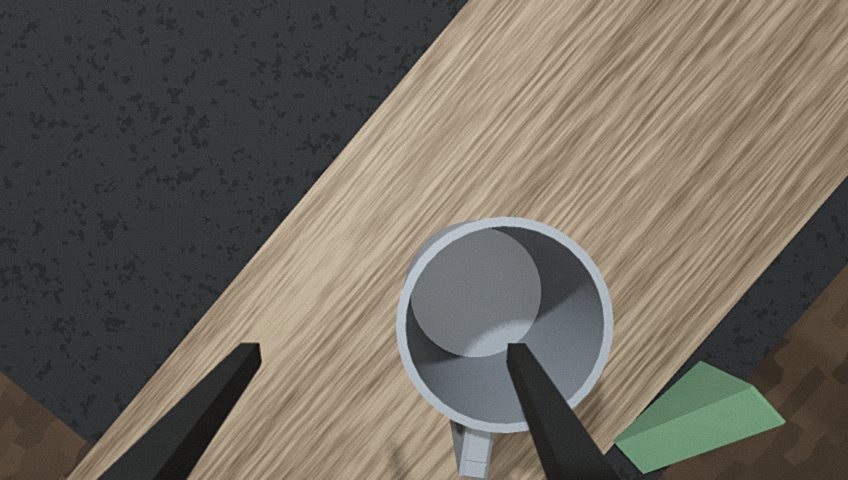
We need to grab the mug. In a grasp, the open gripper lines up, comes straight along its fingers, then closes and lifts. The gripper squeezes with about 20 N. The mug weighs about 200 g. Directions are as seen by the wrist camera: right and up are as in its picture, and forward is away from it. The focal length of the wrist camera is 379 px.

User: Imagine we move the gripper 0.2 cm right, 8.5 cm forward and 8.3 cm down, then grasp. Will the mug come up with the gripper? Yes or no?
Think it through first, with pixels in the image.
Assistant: Open fingertips: (336, 465) and (474, 465)
Their height above the table: 3.0 cm
Way in: clear.
Between the pads: nothing. They close 1.3 cm to the side of it.
Answer: No

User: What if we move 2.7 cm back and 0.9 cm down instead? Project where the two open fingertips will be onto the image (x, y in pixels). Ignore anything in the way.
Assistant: (205, 432) and (534, 432)

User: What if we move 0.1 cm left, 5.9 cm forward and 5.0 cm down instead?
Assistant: (316, 426) and (475, 426)
